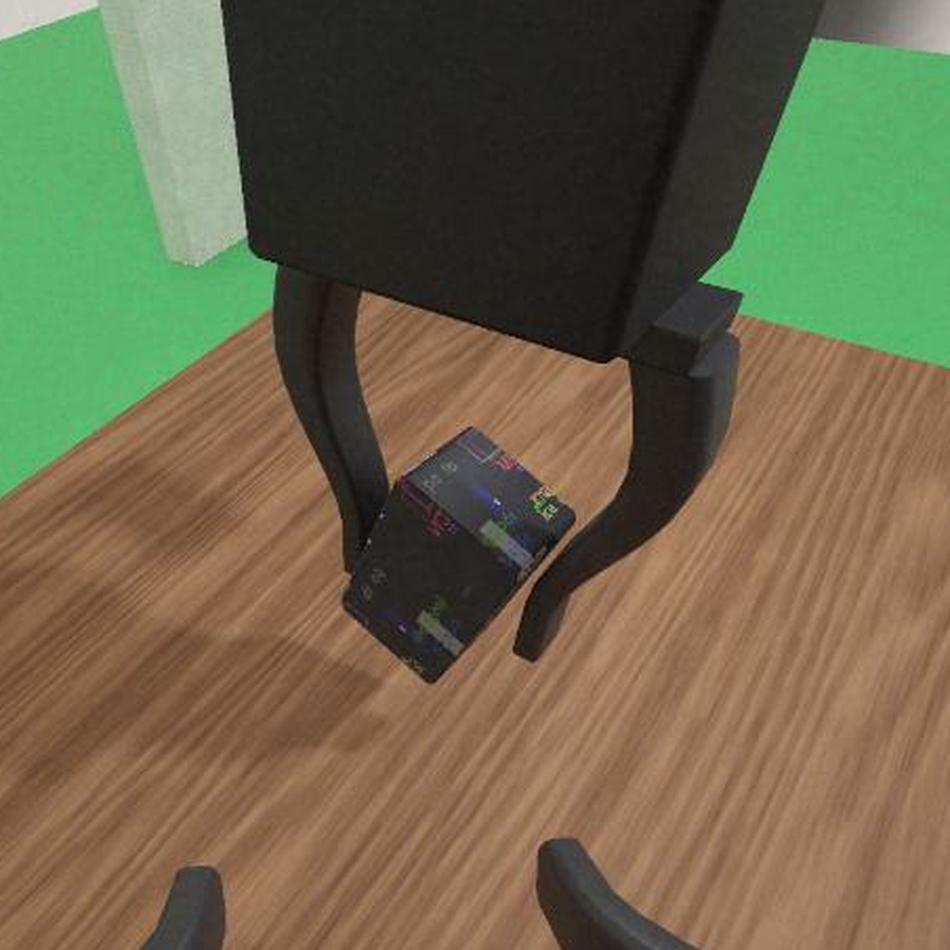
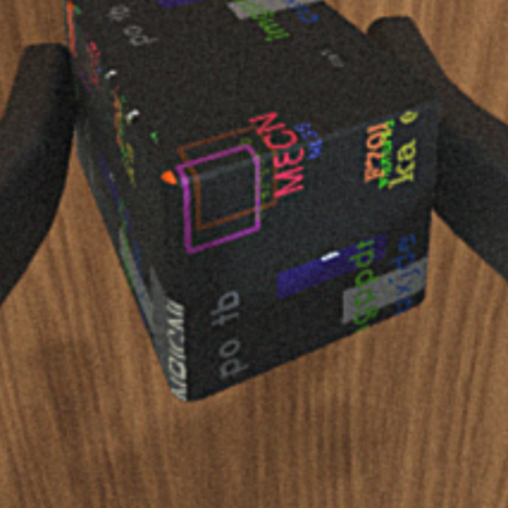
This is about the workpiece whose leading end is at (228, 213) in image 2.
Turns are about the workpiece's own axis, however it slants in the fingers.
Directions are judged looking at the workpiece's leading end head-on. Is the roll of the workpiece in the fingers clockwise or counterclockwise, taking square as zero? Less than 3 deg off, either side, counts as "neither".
Clockwise

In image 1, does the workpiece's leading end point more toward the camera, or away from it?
Toward

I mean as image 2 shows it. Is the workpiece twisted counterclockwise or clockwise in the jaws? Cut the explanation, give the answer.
Counterclockwise

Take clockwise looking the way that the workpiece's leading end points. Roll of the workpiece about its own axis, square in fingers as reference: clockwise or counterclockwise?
Counterclockwise

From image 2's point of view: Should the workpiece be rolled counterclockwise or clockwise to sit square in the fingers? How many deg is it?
Clockwise, 20 deg
